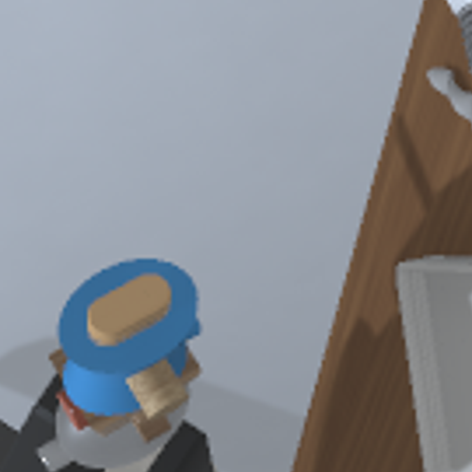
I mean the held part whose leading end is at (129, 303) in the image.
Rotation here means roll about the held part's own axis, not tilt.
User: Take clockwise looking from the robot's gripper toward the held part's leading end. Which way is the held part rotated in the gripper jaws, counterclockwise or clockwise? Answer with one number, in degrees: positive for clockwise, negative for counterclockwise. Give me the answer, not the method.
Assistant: -26
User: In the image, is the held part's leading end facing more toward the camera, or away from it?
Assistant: Toward
